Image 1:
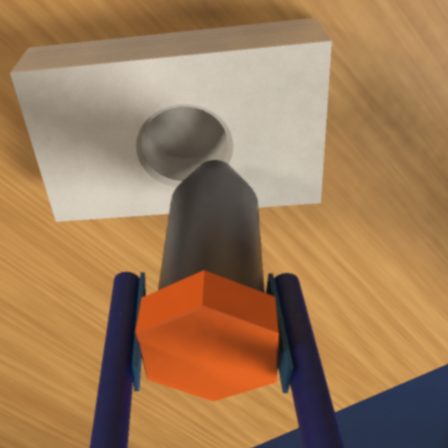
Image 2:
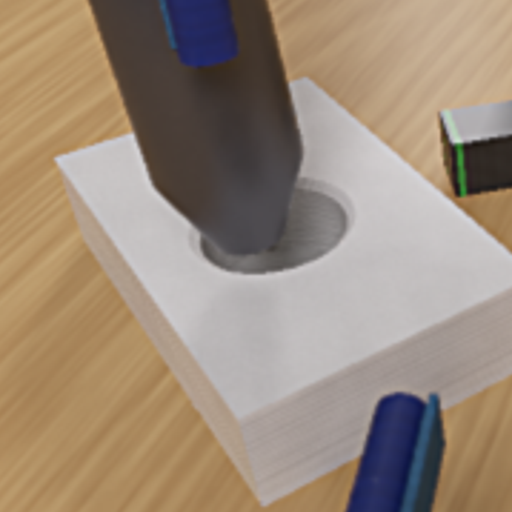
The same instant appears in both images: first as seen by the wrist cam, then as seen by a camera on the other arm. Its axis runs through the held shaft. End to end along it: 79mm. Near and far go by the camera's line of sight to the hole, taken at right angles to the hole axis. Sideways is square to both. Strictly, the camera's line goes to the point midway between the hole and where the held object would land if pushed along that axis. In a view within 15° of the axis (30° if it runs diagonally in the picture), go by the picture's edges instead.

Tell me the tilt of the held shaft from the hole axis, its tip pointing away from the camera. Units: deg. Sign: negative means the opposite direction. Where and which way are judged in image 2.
-3.1

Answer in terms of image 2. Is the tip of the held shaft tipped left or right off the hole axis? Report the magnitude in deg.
2.5° right

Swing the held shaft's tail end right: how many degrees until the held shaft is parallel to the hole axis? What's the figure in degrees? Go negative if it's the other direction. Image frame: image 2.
2.5

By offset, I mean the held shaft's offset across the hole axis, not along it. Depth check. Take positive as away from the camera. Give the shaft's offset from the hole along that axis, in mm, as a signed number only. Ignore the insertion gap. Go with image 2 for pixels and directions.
-13

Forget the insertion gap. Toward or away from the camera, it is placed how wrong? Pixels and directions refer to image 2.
Too much toward the camera

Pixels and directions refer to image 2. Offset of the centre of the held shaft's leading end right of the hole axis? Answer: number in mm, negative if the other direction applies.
-5

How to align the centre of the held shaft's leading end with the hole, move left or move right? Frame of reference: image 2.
right
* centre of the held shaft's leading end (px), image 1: (215, 176)
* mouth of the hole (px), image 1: (184, 148)
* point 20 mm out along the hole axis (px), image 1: (184, 178)
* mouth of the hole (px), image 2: (273, 222)
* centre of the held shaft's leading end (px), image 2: (249, 235)
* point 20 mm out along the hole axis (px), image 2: (257, 149)
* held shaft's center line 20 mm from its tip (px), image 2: (226, 154)
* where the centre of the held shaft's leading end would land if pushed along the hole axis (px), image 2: (256, 261)
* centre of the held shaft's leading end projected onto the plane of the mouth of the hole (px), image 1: (214, 165)

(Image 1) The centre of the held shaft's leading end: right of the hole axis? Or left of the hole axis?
right

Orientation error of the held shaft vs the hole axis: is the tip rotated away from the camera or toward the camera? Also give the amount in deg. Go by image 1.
1.6° toward

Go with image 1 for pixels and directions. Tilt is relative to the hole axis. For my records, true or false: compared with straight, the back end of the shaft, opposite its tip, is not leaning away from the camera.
False
